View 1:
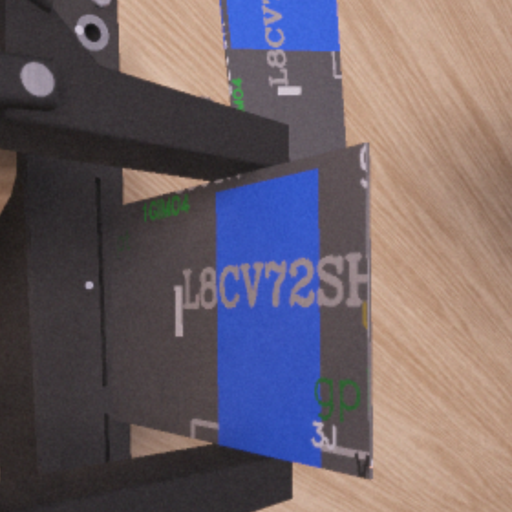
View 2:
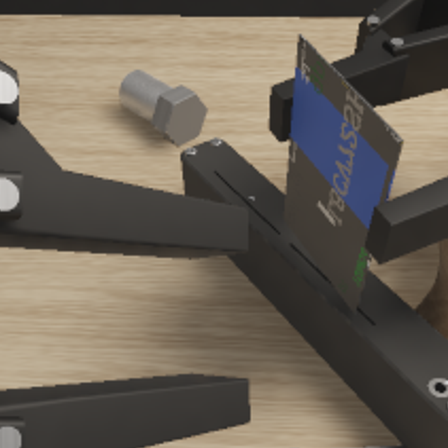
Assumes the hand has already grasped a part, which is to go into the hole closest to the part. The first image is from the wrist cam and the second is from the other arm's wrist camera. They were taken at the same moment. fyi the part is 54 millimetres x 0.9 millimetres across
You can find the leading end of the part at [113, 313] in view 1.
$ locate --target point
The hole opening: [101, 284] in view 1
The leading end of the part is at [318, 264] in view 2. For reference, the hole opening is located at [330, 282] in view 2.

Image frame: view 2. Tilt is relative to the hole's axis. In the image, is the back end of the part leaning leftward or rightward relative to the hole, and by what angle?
Rightward, 2.5°
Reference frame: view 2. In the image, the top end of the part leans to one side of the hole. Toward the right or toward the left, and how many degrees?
Toward the right, 2.5°
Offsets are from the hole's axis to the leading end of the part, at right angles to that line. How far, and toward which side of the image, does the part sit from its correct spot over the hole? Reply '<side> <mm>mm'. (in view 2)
left 5.4mm
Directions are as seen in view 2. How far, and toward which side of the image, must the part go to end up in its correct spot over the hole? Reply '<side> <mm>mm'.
right 5.4mm
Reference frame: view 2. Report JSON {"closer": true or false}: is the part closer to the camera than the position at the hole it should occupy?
{"closer": false}
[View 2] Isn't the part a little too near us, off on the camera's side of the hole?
No
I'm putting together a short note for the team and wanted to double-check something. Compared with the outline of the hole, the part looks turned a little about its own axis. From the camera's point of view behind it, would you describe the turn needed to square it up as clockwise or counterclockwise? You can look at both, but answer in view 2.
Counterclockwise
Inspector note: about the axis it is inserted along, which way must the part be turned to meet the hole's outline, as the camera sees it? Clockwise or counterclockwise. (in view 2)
counterclockwise
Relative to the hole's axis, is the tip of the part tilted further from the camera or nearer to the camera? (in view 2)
further
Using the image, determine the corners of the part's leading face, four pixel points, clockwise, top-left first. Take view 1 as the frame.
[110, 213], [113, 213], [115, 413], [112, 414]
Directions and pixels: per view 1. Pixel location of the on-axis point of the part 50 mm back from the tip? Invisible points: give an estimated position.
[232, 312]
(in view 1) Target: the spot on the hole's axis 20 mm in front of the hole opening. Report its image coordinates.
[137, 292]
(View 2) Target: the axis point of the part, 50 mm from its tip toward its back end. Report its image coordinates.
[332, 173]
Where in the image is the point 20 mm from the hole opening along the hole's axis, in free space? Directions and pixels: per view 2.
[334, 245]
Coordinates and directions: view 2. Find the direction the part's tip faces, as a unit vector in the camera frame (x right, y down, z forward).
[-0.01, 0.54, 0.84]
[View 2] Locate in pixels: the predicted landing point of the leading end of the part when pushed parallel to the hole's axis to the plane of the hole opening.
[317, 272]
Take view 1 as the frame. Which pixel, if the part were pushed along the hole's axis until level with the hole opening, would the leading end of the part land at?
[105, 311]
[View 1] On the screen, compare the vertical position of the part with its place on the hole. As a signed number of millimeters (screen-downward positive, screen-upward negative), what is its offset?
+6.6 mm
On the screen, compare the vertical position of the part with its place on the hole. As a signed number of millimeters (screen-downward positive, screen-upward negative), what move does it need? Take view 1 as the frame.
-6.6 mm
